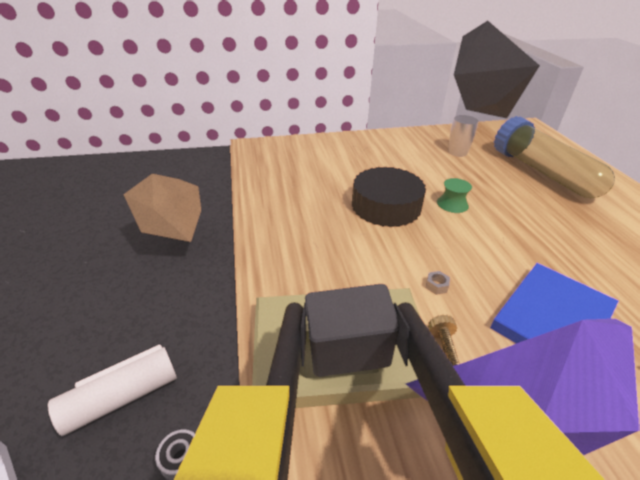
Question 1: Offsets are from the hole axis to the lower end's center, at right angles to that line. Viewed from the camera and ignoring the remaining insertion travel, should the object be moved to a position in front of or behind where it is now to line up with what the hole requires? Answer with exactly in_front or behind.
behind
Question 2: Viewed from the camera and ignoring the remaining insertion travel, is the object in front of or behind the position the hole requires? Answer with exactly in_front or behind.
in_front
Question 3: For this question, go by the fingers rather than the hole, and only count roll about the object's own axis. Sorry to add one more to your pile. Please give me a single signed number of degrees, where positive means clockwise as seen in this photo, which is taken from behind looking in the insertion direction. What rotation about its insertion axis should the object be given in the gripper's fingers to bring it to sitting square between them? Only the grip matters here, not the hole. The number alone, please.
7
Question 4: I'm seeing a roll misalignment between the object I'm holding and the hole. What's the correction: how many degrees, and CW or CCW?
2° CW
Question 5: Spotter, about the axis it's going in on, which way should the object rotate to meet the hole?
Clockwise
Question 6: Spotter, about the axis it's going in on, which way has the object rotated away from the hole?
Counterclockwise
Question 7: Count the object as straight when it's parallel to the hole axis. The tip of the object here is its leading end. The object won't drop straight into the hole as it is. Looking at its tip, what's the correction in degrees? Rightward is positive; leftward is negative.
-2°
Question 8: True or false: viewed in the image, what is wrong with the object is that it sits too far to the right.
True
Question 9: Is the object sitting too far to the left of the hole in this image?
No
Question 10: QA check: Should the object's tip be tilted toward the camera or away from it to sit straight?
The tip should be tilted 8° toward the camera.
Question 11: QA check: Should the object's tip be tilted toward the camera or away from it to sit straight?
The tip should be tilted 8° toward the camera.
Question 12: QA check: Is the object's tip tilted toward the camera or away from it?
The tip is tilted 8° away from the camera.
